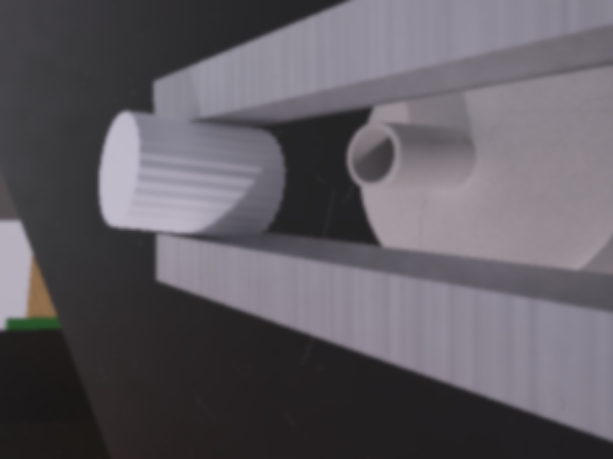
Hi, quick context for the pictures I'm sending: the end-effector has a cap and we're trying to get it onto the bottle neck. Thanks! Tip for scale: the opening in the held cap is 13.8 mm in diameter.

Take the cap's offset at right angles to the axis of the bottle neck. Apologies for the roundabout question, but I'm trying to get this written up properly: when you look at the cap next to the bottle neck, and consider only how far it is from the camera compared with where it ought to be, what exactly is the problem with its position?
It's too close to the camera

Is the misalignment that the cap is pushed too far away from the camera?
No

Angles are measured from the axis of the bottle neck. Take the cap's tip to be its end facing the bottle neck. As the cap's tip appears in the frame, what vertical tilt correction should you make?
Tip tilted up

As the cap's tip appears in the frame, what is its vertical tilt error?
Tip tilted down

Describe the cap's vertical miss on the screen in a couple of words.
Too far down
